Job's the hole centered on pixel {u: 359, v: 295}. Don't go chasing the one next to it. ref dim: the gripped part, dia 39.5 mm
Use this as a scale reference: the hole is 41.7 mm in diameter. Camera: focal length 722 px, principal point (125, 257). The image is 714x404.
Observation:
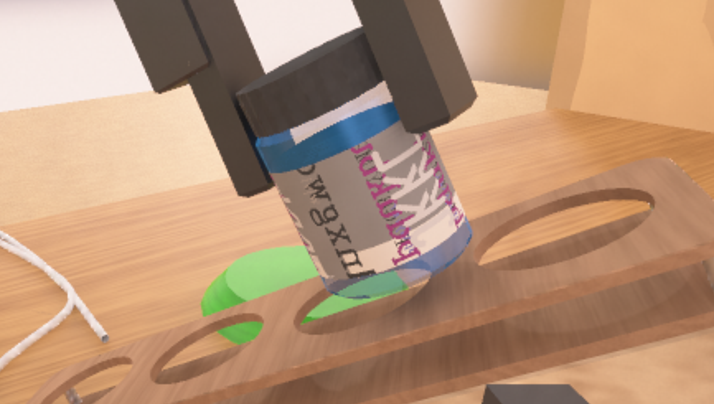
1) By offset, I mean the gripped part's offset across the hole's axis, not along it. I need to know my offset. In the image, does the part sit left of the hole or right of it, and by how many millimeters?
Right of it, 13 mm

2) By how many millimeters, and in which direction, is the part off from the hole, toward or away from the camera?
13 mm toward the camera

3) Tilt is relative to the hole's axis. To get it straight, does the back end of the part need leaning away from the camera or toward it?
Away from the camera
